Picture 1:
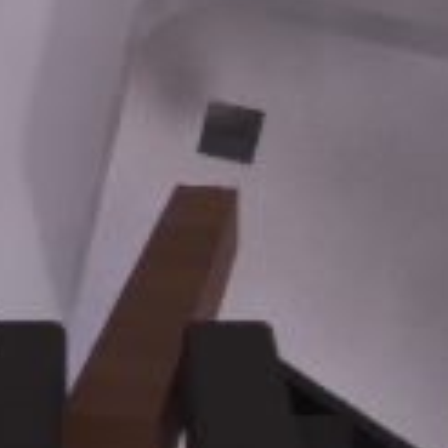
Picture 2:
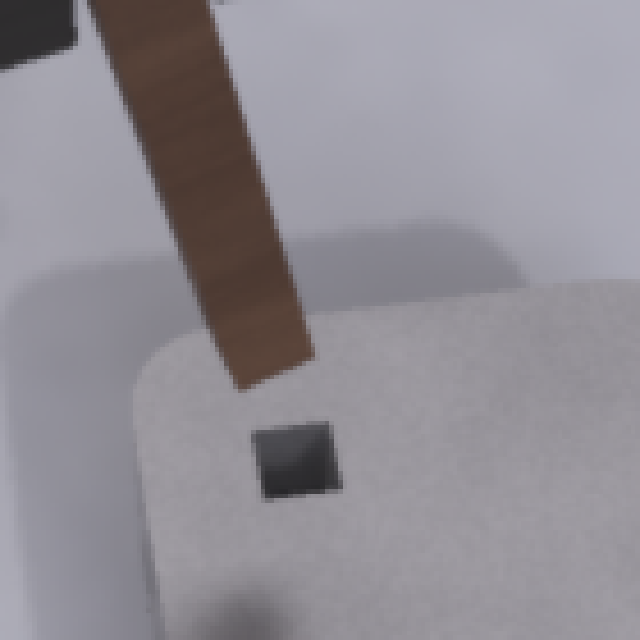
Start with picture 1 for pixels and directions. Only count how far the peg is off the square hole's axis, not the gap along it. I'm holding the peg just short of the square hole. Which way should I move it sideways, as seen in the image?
Right.
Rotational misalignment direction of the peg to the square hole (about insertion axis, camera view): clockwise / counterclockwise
counterclockwise
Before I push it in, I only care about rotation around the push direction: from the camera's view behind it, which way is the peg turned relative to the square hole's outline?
Counterclockwise
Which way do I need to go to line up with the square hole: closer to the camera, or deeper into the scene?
Closer to the camera.
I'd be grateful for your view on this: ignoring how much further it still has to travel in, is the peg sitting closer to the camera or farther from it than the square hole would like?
farther
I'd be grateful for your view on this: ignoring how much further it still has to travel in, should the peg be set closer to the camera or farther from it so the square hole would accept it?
closer
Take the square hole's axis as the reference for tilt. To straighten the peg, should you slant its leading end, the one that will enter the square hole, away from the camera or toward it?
toward
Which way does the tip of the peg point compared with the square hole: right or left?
Right
